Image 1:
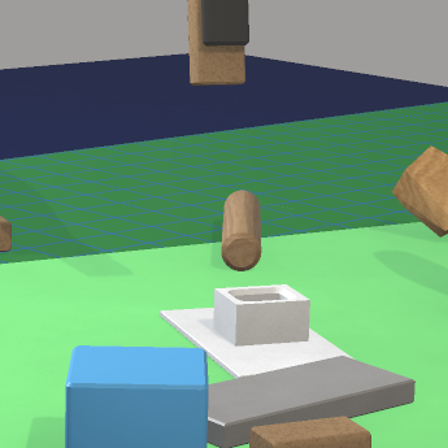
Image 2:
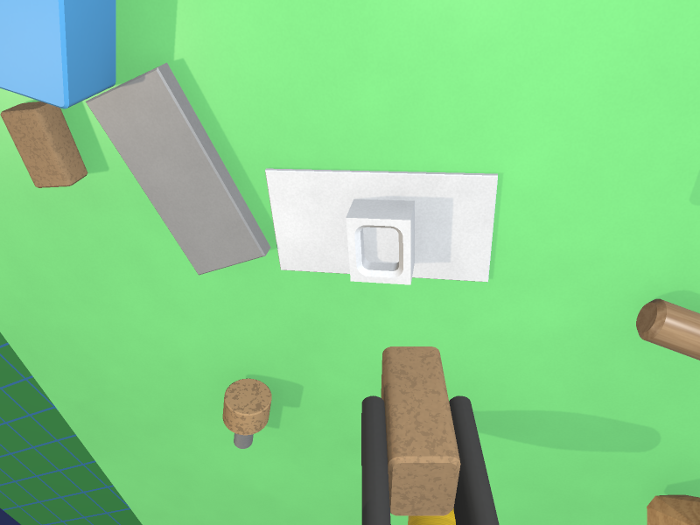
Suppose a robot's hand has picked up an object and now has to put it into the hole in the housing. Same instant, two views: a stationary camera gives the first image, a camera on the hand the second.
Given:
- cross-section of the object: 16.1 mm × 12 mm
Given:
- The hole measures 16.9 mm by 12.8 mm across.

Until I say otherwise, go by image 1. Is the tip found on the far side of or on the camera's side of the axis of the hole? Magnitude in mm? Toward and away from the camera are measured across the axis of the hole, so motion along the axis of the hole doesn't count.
Far side, 11.8 mm
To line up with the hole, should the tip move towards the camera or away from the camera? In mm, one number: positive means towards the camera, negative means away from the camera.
11.8
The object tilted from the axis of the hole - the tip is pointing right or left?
Right
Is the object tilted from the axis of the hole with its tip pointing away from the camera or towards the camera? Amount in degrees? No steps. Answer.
Towards, 10°
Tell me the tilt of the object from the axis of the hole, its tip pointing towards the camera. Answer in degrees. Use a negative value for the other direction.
10
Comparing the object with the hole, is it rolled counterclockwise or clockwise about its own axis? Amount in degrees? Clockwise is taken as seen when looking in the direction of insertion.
Clockwise, 3°
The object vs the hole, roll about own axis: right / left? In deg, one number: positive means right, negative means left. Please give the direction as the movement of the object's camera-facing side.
-3
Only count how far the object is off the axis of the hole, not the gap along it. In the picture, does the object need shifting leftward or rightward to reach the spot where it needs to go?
It needs shifting rightward.
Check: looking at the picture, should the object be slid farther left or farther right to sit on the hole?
Farther right
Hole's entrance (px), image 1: (262, 294)
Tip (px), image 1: (217, 84)
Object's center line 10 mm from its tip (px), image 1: (216, 53)
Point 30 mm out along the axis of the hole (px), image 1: (265, 203)
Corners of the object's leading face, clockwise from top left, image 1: (191, 85), (200, 84), (244, 83), (234, 84)
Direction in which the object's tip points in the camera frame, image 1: [0.03, 1.00, 0.06]
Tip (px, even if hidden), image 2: (409, 372)
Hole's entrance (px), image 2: (379, 252)
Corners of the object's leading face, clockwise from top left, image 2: (385, 346), (436, 346), (431, 396), (384, 396)
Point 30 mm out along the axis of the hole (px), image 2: (363, 307)
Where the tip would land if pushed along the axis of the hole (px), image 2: (430, 224)
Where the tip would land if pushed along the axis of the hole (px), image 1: (211, 283)
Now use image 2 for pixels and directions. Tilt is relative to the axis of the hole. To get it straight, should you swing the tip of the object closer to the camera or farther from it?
closer
